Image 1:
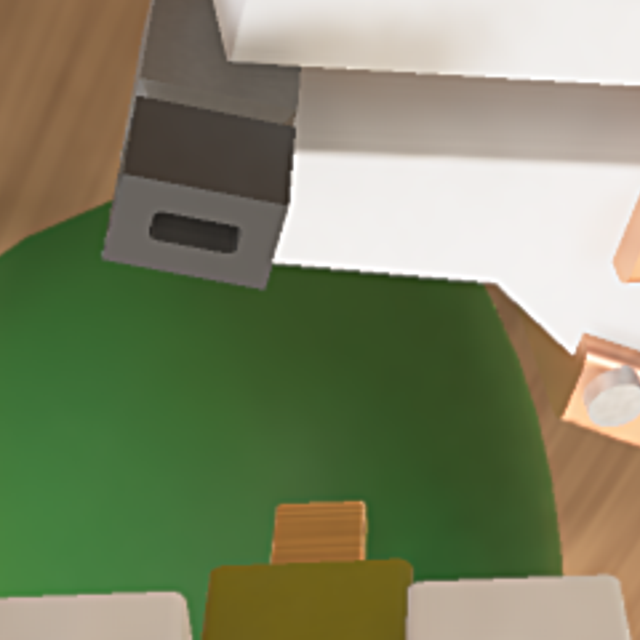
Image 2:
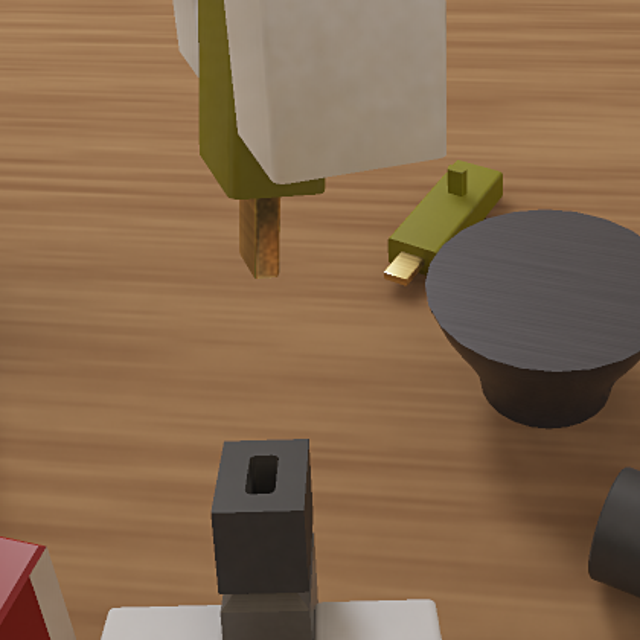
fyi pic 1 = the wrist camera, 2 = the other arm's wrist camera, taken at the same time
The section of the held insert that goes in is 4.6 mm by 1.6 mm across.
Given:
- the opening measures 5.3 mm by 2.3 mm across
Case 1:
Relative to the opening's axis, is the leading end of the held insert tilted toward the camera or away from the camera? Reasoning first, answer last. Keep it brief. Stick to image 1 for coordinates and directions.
If it were straight, the held insert would be seen about 49° from end-on
It's seen about 44° from end-on
Its back end leans 49 - 44 = 5° toward the camera, so its leading end points away from the camera
Final answer: away
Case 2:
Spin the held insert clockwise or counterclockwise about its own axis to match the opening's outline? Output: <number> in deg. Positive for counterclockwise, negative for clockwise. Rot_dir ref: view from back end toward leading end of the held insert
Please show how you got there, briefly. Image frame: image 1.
Across its leading end, its midline runs from (276, 515) to (367, 512)
Matched to the opening, that would run from (277, 505) to (366, 522)
So it's rolled about 18° counterclockwise
Final answer: -18
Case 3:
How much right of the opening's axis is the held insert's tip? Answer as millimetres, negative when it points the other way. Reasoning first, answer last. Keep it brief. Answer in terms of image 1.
Leading end at (322, 514), opening at (195, 233)
Gap along the axis ≈ 21.0 mm
Pushed straight in, it lands at (337, 237)
Its miss has a component of 141.7 px right
Scale that way ≈ 17.13 px/mm
Offset = 141.7 / 17.13 = 8.3 mm
Final answer: 8.3
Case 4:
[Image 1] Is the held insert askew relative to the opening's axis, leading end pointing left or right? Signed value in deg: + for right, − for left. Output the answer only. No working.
1
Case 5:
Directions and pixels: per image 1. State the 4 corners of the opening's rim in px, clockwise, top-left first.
(154, 210), (243, 227), (235, 255), (147, 238)
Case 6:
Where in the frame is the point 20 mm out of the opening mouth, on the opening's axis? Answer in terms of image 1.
(160, 494)
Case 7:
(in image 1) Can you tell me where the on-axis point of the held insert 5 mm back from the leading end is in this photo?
(316, 587)
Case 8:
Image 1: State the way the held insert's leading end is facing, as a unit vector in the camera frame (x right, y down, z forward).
[-0.02, -0.50, 0.87]
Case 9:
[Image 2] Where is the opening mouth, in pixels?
(262, 474)
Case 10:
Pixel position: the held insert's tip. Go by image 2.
(258, 264)
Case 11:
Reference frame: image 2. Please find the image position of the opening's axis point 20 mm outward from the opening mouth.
(244, 231)
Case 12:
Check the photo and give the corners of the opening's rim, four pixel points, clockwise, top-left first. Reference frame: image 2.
(249, 455), (279, 454), (274, 493), (244, 494)
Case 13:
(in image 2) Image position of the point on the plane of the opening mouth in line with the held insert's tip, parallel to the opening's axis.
(277, 537)
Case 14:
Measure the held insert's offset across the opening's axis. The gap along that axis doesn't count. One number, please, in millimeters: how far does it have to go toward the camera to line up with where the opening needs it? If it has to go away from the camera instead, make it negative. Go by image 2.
-8.2 mm
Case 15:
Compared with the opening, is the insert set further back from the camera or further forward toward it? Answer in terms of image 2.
Further forward
